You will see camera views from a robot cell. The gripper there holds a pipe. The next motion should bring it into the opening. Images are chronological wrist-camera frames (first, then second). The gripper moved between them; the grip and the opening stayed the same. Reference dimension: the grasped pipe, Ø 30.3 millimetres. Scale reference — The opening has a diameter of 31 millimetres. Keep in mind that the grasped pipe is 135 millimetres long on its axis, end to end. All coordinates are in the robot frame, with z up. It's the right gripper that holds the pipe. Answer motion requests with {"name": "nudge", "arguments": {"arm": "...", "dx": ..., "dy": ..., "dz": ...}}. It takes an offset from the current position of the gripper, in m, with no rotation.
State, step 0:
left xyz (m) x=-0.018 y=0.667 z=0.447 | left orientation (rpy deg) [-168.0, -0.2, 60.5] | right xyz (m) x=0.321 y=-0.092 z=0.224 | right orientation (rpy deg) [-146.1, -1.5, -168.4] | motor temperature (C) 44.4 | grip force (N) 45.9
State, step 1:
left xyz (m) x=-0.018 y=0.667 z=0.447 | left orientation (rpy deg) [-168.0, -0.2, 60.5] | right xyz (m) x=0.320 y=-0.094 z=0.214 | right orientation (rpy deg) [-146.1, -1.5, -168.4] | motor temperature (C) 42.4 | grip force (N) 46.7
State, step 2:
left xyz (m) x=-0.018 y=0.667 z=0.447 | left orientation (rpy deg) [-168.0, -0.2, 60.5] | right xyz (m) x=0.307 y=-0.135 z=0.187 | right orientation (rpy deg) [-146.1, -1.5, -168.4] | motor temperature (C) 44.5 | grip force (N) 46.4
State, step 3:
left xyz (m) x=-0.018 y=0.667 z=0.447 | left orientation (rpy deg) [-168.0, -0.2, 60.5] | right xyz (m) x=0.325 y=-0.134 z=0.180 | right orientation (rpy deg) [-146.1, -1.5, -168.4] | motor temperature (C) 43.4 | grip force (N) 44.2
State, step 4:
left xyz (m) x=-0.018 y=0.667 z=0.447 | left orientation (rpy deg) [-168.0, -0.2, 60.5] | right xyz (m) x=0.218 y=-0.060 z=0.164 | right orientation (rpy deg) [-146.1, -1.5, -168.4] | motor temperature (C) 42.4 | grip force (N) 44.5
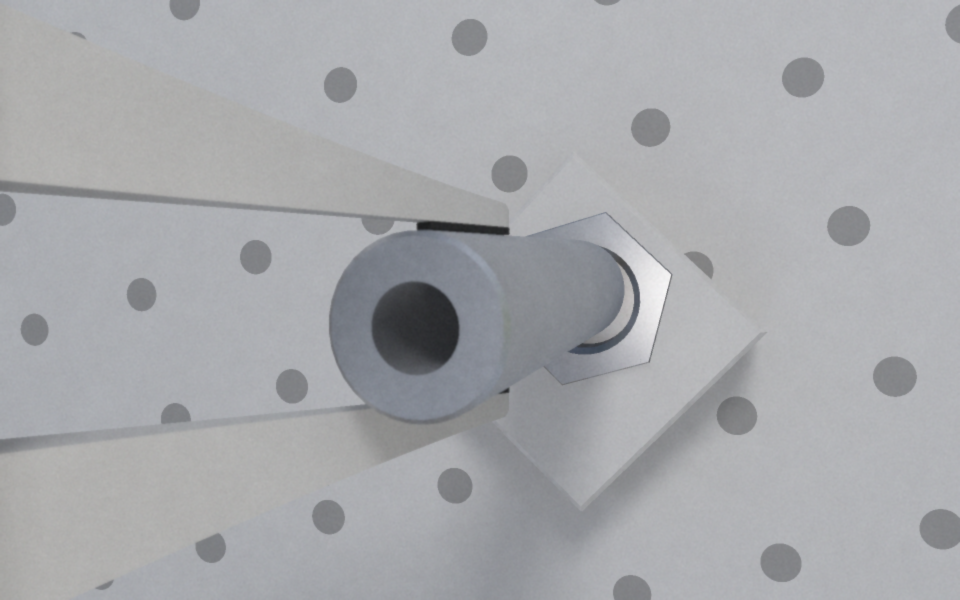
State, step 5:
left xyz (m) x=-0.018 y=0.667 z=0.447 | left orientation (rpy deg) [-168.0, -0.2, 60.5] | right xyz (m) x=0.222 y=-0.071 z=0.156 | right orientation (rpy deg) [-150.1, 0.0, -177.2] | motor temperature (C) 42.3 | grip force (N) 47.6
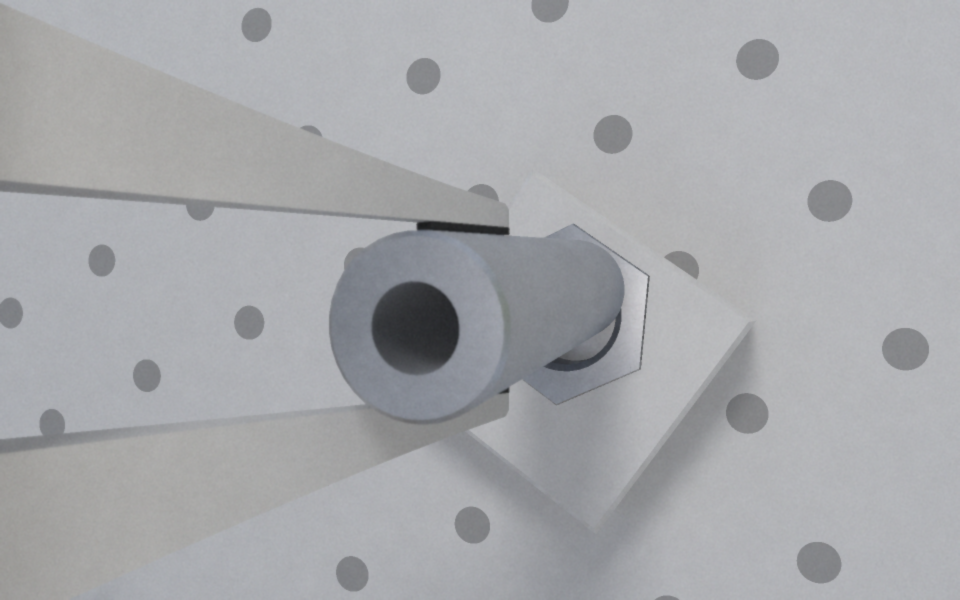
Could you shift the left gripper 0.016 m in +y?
{"name": "nudge", "arguments": {"arm": "left", "dx": 0.000, "dy": 0.016, "dz": 0.000}}
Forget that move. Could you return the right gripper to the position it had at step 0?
{"name": "nudge", "arguments": {"arm": "right", "dx": 0.099, "dy": -0.021, "dz": 0.068}}
